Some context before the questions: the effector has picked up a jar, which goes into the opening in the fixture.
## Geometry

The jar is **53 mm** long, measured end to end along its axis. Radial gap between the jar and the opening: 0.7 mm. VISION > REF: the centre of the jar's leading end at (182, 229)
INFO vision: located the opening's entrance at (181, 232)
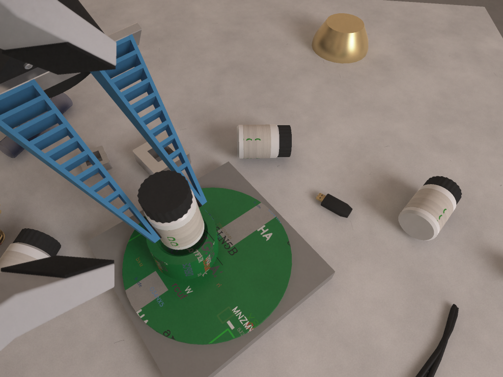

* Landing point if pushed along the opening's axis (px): (182, 231)
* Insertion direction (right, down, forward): [-0.02, 0.59, 0.81]
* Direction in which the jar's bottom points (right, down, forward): [0.06, 0.54, 0.84]

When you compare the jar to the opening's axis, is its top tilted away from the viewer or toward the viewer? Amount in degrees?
Toward, 2°

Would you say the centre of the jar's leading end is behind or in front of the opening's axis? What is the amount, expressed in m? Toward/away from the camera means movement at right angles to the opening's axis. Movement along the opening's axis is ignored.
Behind, 0.001 m
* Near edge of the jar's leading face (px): (187, 246)

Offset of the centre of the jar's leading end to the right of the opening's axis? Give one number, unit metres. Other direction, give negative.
0.001
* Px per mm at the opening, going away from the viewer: 1.2
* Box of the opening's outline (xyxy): [157, 212, 205, 253]
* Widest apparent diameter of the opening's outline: 48 px
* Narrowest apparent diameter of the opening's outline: 40 px
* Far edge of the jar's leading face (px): (177, 213)
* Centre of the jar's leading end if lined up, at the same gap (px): (181, 230)
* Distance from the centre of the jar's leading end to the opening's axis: 0.001 m
